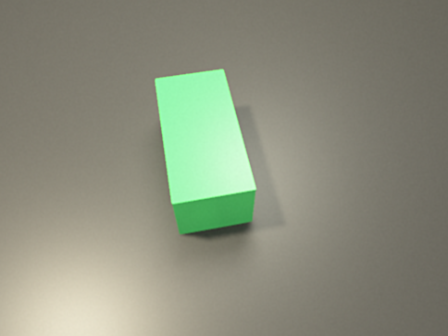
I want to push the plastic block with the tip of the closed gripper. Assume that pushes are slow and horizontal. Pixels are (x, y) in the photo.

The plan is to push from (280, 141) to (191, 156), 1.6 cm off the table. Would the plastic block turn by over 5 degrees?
No
